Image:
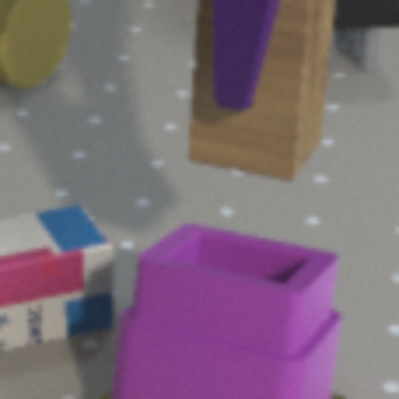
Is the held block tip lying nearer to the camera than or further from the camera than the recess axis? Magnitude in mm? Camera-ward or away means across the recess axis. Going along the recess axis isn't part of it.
Unclear from this view: probably between 9.0 mm nearer and 1.0 mm further. A closer look or another angle would help.
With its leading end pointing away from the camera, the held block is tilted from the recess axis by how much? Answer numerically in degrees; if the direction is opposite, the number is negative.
+12
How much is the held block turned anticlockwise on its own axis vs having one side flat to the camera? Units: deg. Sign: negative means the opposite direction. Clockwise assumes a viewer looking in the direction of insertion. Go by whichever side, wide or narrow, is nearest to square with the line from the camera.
-15
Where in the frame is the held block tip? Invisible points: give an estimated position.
[255, 152]
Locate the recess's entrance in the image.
[239, 255]
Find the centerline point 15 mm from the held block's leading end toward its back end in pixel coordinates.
[261, 76]
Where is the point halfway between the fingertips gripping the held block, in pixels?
[256, 96]
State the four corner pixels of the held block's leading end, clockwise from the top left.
[222, 126], [316, 143], [290, 181], [192, 161]
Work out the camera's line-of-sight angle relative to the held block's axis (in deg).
65°
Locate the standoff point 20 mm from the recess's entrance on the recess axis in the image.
[252, 151]
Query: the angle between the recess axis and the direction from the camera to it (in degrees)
74°
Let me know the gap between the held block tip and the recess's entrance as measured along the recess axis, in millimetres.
20.0 mm
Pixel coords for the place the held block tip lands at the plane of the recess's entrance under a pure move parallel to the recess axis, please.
[242, 257]
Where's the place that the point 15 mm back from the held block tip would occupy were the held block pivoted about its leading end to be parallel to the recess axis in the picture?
[265, 72]
